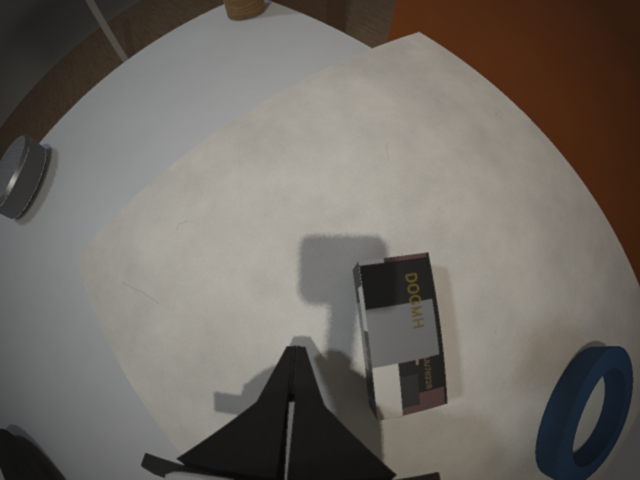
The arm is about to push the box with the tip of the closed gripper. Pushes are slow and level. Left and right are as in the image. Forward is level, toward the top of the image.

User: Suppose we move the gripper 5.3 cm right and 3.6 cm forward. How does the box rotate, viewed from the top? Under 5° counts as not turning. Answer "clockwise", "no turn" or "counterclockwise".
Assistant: clockwise
